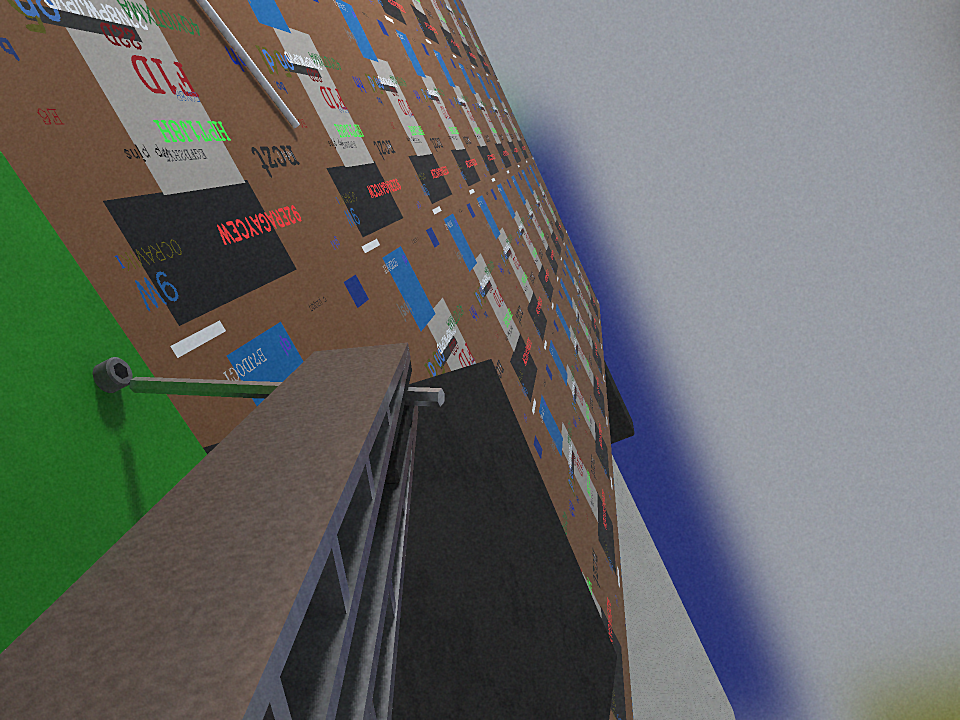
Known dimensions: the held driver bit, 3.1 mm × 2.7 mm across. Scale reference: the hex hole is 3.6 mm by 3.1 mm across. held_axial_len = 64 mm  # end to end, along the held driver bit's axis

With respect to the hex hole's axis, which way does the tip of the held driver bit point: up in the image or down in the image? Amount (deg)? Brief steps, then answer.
Tip at (134, 384)
50 mm back along its center line: (366, 394)
If it were straight, that would be at (350, 278)
The difference has a component of 107.9 px down in the image
At about 5.75 px/mm, that's 107.9 / 5.75 = 18.8 mm
Its rear end leans asin(18.8 / 50) = 22° that way, so its tip points up in the image
Answer: Up, 22°

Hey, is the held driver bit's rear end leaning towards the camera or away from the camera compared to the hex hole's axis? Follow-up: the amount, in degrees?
Towards, 10°

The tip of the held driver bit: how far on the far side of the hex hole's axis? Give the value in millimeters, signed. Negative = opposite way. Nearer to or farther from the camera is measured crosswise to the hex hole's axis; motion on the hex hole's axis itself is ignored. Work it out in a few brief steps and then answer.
Tip at (134, 384), hex hole at (121, 370)
Gap along the axis ≈ 0.7 mm
Pushed straight in, it lands at (131, 386)
Its miss has a component of 1.0 px away from the camera
Scale that way ≈ 3.62 px/mm
Offset = 1.0 / 3.62 = 0.3 mm
Answer: 0.3
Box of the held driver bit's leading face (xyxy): [128, 377, 140, 392]
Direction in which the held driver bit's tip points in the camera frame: [-0.95, -0.02, 0.30]
